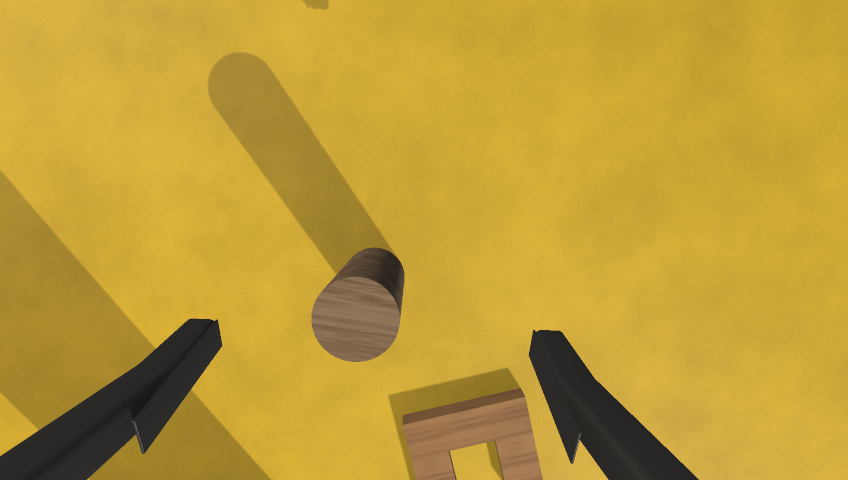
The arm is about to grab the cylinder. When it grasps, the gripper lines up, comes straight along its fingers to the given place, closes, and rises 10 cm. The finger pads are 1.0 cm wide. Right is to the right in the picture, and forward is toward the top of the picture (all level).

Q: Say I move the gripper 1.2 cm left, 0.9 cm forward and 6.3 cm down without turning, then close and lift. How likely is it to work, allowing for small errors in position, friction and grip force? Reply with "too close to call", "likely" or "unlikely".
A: likely

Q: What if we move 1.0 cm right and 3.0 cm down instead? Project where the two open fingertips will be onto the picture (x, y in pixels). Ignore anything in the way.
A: (284, 304) and (534, 312)

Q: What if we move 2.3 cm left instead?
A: (146, 333) and (459, 343)

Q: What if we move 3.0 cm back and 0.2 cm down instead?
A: (230, 418) and (525, 426)

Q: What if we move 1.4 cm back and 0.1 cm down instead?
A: (225, 371) and (528, 380)

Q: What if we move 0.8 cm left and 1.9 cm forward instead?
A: (189, 272) and (507, 283)

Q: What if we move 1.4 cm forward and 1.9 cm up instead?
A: (180, 309) and (551, 321)
